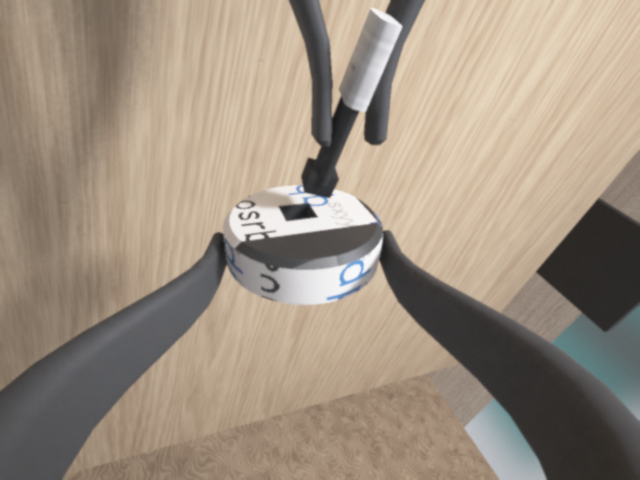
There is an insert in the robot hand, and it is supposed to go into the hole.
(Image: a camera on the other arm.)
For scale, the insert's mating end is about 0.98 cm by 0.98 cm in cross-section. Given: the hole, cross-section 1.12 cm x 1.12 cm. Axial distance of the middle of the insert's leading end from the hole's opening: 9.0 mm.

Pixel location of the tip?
[315, 188]
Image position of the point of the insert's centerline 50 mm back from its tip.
[376, 39]
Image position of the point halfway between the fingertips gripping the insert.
[347, 143]
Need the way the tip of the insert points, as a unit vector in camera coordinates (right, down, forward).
[-0.34, 0.72, 0.60]
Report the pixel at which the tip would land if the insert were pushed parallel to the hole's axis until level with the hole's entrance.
[314, 210]
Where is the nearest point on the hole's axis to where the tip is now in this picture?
[298, 188]
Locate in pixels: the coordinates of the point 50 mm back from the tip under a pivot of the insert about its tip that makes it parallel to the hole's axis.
[322, 24]
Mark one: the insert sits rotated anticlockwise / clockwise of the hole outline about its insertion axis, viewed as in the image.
clockwise
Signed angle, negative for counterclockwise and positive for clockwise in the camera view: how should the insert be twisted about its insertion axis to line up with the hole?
-9°
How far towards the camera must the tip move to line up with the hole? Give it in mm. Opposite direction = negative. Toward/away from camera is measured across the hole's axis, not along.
+1
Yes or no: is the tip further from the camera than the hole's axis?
Yes
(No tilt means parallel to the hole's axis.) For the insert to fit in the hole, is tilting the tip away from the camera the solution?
No
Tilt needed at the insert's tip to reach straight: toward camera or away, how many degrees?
Toward, 7°
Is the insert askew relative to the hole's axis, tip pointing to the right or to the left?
Left
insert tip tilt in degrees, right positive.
-17
